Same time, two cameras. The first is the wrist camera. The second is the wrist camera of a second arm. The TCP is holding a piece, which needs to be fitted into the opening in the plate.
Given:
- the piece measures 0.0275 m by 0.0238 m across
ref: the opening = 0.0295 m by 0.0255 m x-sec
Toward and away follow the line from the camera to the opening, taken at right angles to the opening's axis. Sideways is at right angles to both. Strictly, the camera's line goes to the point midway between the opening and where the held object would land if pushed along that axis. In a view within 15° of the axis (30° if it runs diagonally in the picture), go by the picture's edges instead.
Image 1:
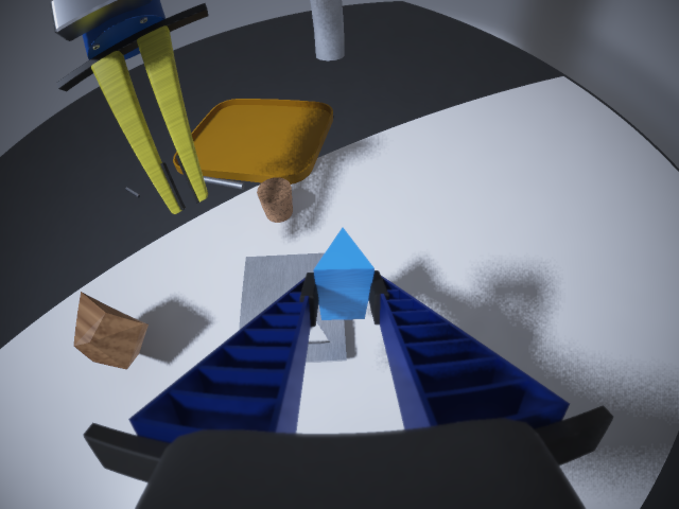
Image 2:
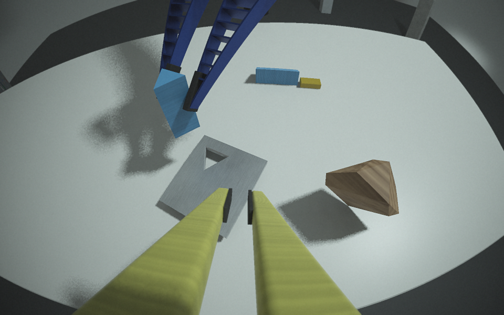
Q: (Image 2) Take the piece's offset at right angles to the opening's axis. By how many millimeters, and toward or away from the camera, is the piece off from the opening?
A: 17.8 mm away from the camera.
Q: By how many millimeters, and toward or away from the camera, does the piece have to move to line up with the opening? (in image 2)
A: 17.8 mm toward the camera.
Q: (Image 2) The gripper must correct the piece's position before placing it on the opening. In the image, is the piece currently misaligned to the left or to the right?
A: To the left
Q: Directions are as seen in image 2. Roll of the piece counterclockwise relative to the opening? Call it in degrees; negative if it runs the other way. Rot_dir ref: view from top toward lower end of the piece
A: -2
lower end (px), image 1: (342, 308)
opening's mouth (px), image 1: (310, 332)
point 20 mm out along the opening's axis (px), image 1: (308, 323)
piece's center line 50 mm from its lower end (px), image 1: (343, 270)
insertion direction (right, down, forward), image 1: [0.00, 0.53, 0.85]
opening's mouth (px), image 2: (212, 157)
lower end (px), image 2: (185, 127)
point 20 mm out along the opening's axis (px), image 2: (209, 147)
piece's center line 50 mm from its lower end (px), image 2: (171, 90)
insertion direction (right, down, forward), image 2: [0.00, 0.52, 0.86]
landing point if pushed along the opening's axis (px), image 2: (194, 150)
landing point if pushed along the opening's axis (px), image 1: (342, 329)
